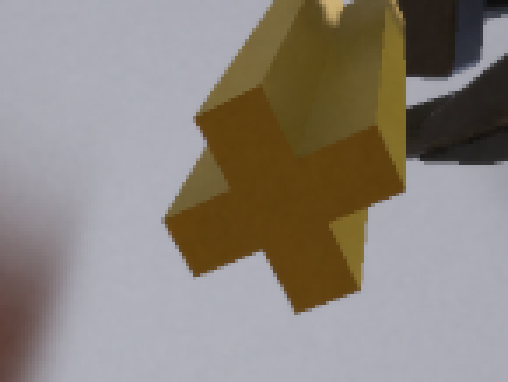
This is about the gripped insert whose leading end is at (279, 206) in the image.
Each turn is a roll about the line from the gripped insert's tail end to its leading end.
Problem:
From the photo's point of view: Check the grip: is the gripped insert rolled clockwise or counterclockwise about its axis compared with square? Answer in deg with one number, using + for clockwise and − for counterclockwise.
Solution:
-24
